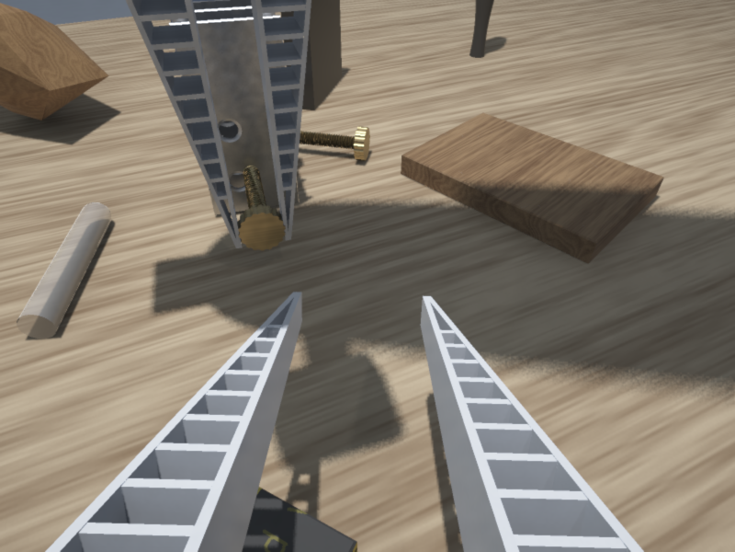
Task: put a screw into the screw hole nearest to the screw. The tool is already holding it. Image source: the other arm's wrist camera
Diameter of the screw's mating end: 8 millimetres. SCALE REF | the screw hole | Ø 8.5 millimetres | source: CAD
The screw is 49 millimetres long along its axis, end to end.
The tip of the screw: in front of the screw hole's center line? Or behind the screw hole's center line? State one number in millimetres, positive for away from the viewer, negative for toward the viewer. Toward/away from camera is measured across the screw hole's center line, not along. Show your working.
Tip at (251, 172), screw hole at (238, 181)
Gap along the axis ≈ 1.8 mm
Pushed straight in, it lands at (250, 170)
Its miss has a component of 9.1 px toward the viewer
Scale that way ≈ 1.84 px/mm
Offset = 9.1 / 1.84 = 4.9 mm
Answer: -4.9
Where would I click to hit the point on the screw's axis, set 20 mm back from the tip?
(255, 194)
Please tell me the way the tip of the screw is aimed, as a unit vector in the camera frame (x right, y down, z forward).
[-0.26, -0.64, 0.72]
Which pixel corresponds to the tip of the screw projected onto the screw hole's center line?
(239, 183)
